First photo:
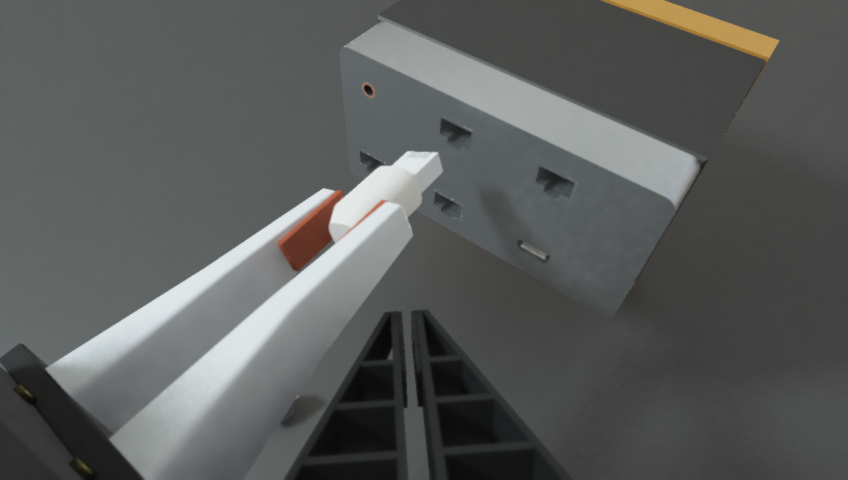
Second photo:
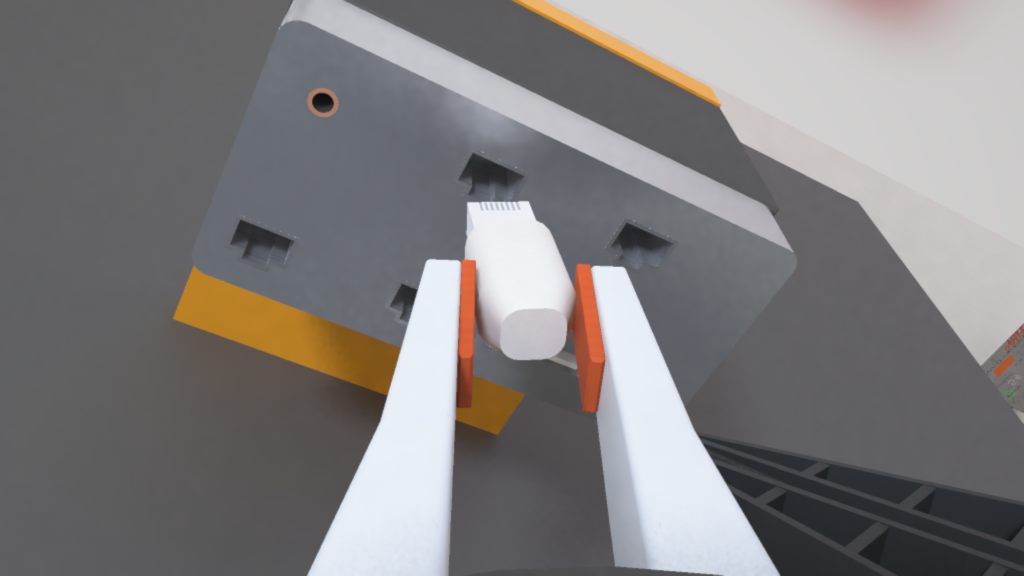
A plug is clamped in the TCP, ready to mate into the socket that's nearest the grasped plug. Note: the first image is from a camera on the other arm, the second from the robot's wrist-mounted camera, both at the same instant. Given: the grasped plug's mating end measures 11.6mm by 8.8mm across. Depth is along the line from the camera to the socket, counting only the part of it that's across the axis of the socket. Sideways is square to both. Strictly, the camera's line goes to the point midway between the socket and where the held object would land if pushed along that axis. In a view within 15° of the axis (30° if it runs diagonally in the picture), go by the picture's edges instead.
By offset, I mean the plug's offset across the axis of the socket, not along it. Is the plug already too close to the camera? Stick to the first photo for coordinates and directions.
Yes
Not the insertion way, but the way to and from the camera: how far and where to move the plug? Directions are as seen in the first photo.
1 mm farther from the camera
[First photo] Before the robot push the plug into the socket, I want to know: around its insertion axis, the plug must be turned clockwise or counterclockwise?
Clockwise
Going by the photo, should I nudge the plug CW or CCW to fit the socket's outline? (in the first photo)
Nudge it 24° CW.
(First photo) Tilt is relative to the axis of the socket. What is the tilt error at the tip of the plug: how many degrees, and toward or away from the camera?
7° away from the camera
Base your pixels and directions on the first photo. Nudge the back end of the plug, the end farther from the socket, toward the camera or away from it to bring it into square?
Away from it
